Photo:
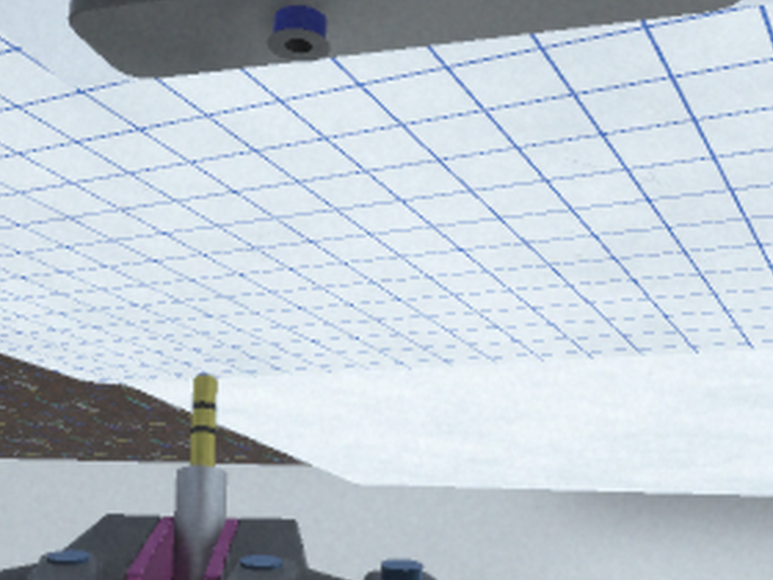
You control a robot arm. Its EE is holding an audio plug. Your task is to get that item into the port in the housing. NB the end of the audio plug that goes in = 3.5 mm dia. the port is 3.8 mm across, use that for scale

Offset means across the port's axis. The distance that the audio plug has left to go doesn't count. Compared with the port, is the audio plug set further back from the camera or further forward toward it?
Further back
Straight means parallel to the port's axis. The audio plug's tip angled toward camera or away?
away
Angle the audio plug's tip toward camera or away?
toward
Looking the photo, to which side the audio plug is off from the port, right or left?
Left
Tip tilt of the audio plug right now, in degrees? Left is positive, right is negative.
+2.8°
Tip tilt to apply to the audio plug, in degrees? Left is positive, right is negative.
-2.8°
